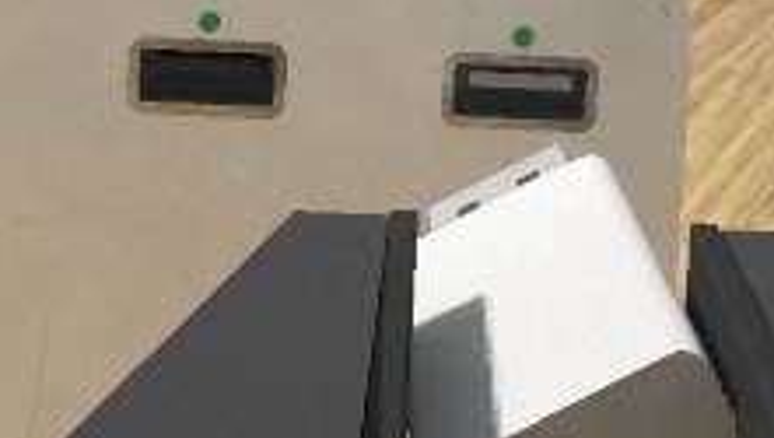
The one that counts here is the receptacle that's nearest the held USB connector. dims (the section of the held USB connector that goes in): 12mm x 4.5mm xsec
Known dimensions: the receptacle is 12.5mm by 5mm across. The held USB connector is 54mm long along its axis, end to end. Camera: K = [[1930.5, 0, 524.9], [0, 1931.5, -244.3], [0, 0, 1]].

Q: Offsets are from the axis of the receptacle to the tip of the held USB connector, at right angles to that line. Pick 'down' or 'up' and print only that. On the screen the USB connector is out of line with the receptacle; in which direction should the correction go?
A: up
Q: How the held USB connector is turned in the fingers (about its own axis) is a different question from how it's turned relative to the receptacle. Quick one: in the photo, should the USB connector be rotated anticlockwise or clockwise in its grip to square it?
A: It should be rotated clockwise in its grip.
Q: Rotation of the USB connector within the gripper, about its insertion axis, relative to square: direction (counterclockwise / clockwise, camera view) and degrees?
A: counterclockwise, 29.0°
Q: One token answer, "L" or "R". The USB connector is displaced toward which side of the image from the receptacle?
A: L
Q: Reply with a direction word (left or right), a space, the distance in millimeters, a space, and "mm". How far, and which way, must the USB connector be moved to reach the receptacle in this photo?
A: right 2.0 mm
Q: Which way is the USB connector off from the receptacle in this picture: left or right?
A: left
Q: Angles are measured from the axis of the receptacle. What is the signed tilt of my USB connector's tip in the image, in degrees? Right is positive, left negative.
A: -2.9°
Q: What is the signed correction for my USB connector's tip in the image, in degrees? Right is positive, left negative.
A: 2.9°
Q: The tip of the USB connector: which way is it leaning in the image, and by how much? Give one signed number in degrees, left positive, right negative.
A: 2.9°
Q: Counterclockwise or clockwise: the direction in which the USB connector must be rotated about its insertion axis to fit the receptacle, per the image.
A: clockwise
